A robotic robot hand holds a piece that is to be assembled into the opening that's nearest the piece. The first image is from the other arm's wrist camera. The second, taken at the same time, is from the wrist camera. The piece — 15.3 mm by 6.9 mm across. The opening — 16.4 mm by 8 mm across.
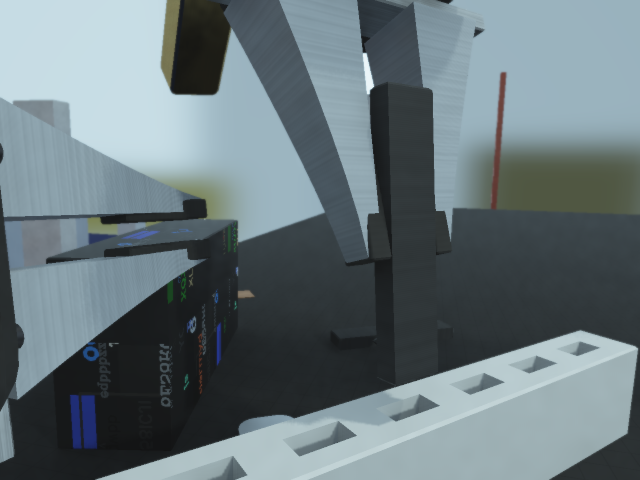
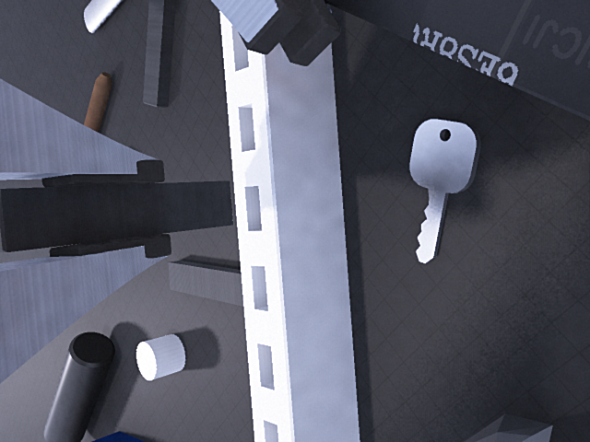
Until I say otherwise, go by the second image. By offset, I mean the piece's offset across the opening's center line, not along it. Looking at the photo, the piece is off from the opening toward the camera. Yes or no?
No

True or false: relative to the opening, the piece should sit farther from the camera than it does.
False

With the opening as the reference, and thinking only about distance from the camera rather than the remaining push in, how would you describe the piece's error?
Further from the camera than the target

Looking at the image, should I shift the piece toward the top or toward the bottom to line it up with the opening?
Shift it toward the bottom of the image.

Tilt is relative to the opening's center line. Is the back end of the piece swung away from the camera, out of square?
No

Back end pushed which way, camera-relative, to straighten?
Away from the camera.

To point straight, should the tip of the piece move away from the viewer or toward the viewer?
toward
